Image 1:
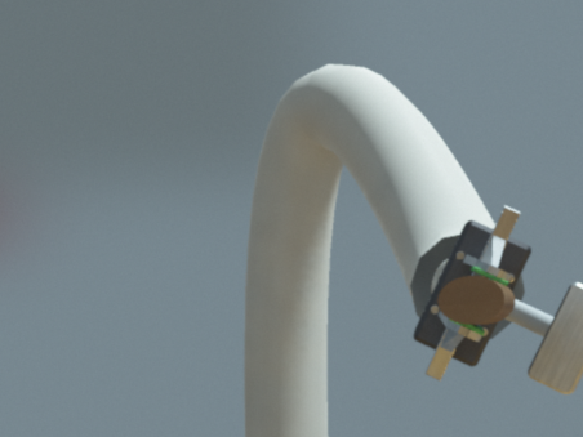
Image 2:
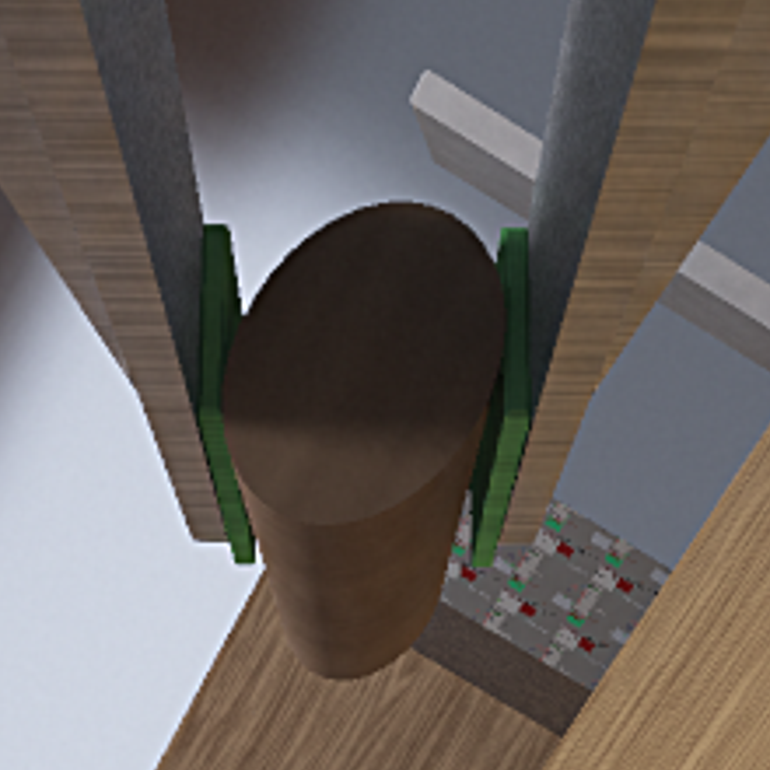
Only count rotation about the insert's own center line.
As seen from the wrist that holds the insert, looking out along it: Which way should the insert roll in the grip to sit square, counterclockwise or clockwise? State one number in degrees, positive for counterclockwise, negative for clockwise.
30
